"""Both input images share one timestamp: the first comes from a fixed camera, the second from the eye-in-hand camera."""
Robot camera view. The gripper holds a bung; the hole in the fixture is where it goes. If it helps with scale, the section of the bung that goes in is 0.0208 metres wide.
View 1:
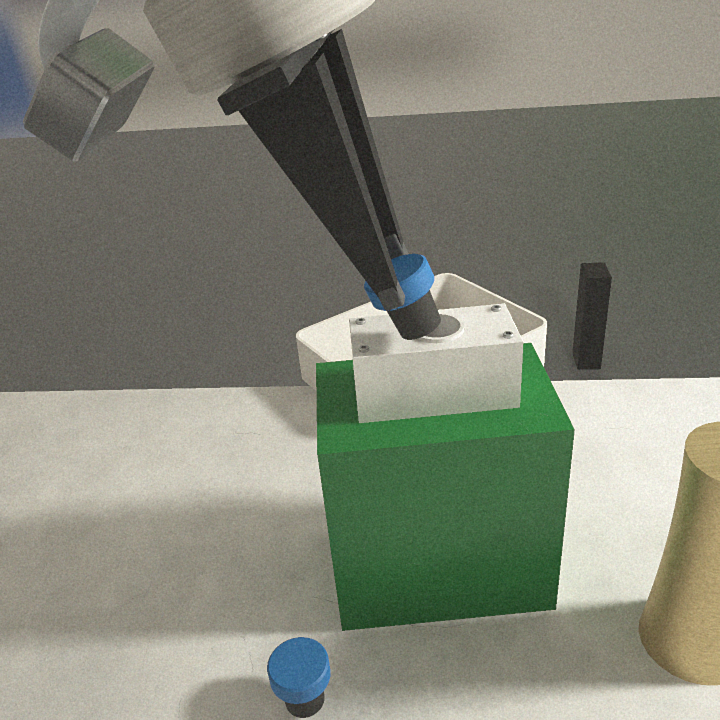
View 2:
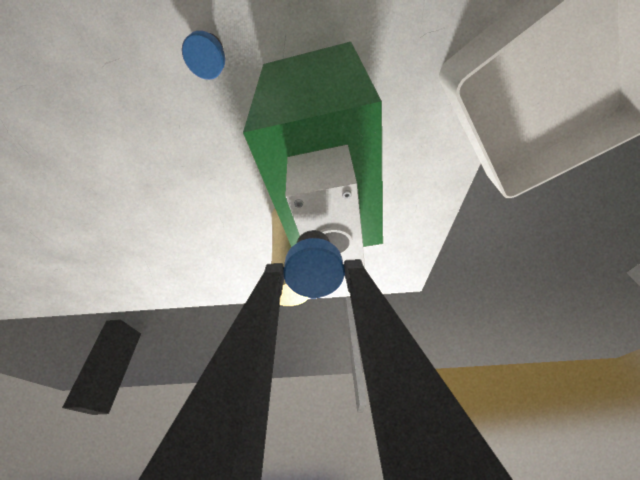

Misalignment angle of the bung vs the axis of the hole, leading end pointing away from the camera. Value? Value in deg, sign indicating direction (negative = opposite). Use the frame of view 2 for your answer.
21

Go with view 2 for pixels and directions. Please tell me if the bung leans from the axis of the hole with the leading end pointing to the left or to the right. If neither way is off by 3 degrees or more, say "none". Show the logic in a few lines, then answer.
Leading end at (313, 245)
20 mm back along its center line: (313, 264)
If it were straight, that would be at (314, 274)
The difference has a component of 0.5 px to the right
At about 1.96 px/mm, that's 0.5 / 1.96 = 0.3 mm
Its tail end leans asin(0.3 / 20) = 1° that way, so its leading end points to the left
Answer: none

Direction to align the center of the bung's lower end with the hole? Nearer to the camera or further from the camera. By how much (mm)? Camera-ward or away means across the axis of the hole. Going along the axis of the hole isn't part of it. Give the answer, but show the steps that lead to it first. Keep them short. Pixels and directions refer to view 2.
View 2: leading end at (313, 245), hole at (332, 244)
View 1: leading end at (420, 326), hole at (437, 325)
Let g be the gap along the axis, d the offset away from view 2's camera, and s the offset to the right in view 2
s ≈ -11.0 mm
In view 2 it looks -0.4 mm out along the axis: 0.76 g + 0.65 d + 0.03 s = -0.4
In view 1 it looks -7.3 mm across the axis (right is positive): 1.0 d - 0.01 s = -7.3
Solving: g = 6.2 mm, d = -7.4 mm
Answer: Further, 7.4 mm
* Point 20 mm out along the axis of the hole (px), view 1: (436, 286)
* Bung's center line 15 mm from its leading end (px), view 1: (407, 298)
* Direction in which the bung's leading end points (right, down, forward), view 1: [0.43, 0.78, 0.46]
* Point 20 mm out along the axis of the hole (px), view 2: (335, 271)
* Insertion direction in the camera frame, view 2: [-0.04, -0.75, 0.66]
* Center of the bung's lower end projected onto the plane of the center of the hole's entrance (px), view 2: (312, 237)
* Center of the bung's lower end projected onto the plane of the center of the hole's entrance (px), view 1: (421, 338)
